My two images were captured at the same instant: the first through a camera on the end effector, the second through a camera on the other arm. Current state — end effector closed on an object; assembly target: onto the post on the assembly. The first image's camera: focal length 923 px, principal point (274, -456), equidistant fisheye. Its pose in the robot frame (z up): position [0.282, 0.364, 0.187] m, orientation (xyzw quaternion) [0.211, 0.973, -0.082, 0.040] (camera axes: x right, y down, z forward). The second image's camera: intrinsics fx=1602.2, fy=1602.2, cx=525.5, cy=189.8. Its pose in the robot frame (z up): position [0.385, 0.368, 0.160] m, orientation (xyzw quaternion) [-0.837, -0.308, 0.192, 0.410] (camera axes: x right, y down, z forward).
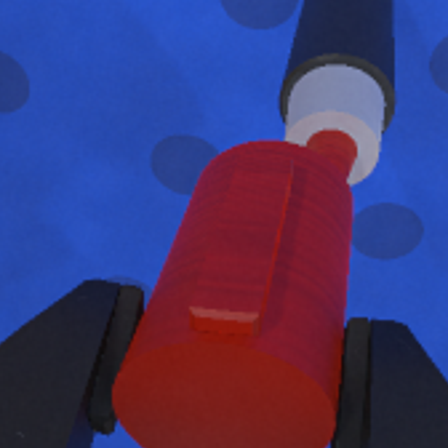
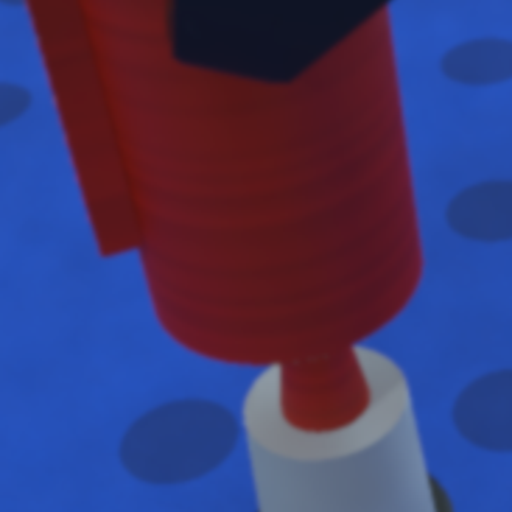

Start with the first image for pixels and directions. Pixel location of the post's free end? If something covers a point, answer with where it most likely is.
(326, 185)

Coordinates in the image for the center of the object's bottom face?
(273, 203)

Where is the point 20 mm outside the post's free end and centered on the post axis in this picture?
(314, 280)

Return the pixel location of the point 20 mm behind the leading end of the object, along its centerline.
(249, 307)

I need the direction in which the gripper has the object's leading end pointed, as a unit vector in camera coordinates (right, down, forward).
[0.11, 0.14, 0.98]

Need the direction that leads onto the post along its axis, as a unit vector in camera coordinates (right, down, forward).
[0.11, 0.14, 0.98]

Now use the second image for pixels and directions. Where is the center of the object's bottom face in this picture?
(289, 277)

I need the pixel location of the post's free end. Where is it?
(307, 307)

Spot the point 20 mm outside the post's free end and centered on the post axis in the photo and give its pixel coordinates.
(260, 66)

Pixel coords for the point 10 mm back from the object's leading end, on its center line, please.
(263, 151)

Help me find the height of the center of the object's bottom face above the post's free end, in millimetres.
7.4

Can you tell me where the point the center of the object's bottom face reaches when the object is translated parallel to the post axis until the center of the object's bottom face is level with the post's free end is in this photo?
(306, 361)

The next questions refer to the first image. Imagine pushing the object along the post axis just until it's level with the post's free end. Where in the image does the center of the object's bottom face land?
(281, 171)

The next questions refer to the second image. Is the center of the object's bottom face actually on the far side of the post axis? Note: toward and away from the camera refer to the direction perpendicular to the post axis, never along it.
no

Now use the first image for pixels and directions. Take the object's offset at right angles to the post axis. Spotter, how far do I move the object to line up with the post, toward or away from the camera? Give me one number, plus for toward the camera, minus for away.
-1.0 mm

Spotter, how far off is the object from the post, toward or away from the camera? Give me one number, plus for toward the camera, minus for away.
+1.0 mm

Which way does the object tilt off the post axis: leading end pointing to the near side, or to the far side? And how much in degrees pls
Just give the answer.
0°
